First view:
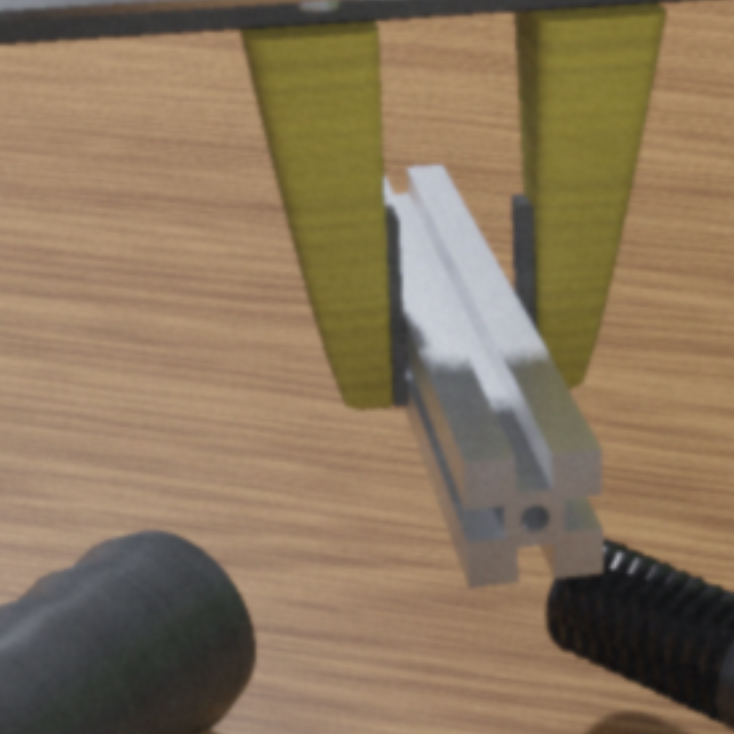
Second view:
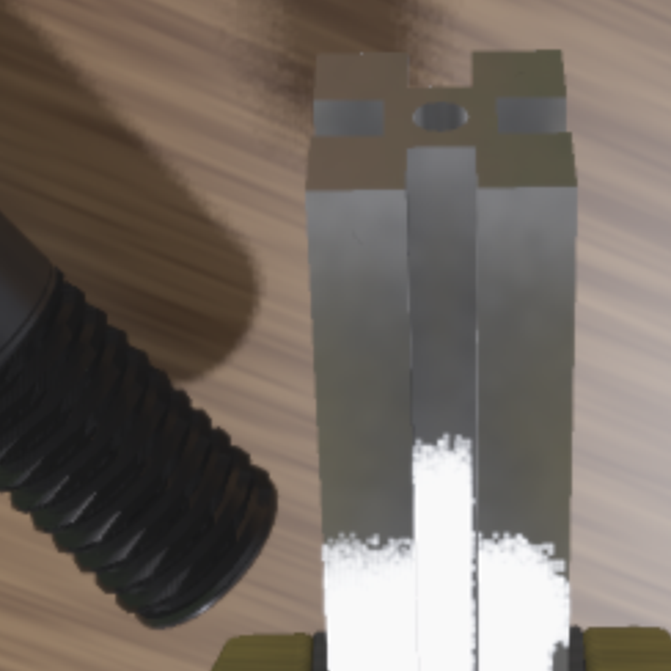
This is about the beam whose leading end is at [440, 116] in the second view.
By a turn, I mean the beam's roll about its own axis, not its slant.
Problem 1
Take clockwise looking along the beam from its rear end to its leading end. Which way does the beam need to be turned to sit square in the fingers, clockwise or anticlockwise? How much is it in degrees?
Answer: 0°
